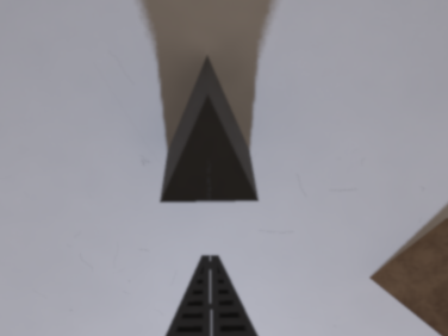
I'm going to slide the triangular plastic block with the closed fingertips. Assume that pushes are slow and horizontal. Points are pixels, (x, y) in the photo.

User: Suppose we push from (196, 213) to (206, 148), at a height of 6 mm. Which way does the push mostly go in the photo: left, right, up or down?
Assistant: up

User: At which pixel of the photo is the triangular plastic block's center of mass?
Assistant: (208, 144)

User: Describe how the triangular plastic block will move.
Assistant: It slides along with almost no turn.
